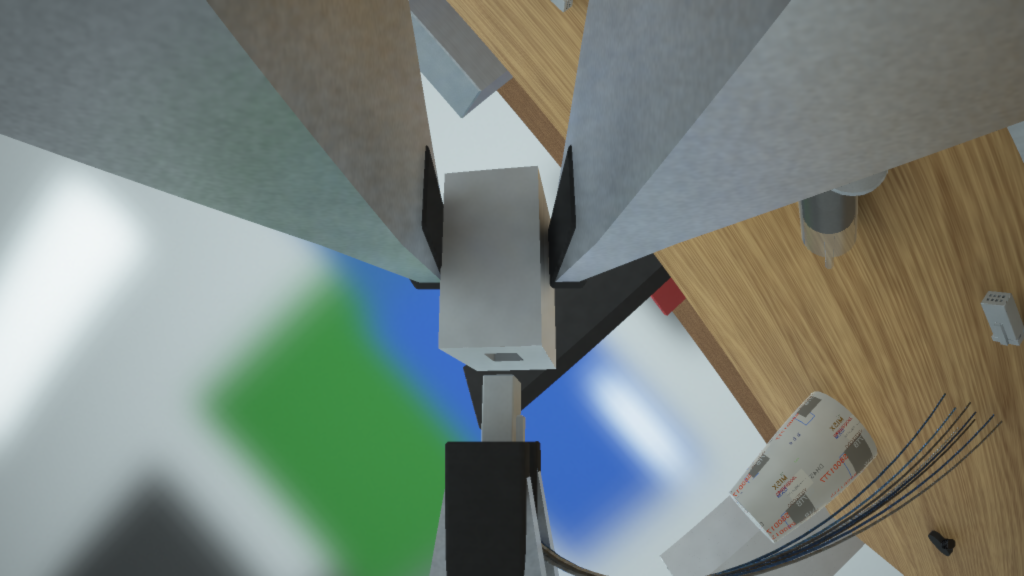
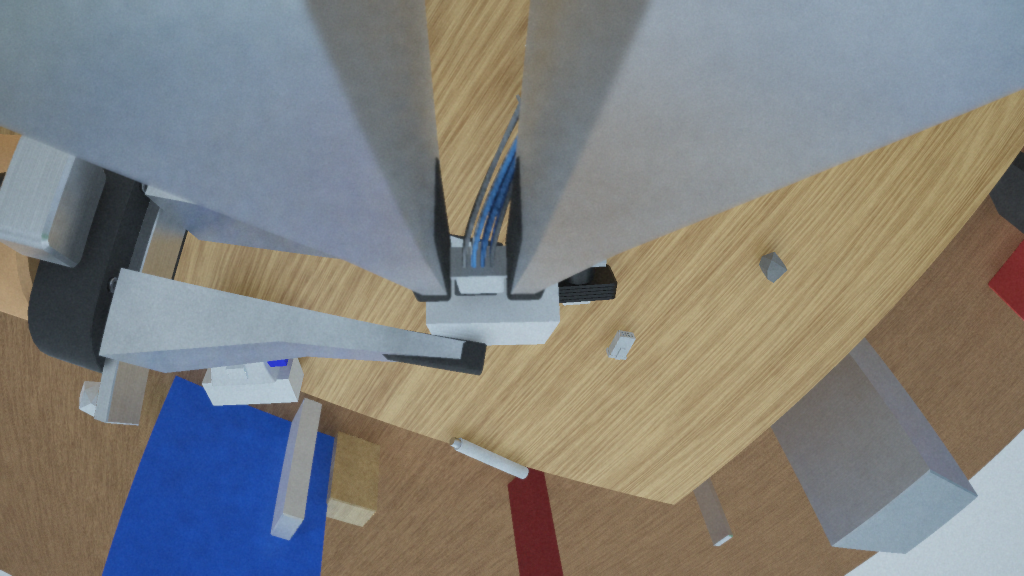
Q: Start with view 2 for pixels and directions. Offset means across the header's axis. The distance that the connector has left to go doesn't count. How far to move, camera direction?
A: 1 mm away from the camera.
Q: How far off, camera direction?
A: 1 mm too close to the camera.
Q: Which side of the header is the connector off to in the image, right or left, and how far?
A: Right, 1 mm
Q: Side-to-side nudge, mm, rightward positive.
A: -1 mm
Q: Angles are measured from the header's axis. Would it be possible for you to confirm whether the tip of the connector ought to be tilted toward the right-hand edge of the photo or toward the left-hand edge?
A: It ought to be tilted toward the left-hand edge.
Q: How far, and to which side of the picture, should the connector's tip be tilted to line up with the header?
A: 3° to the left
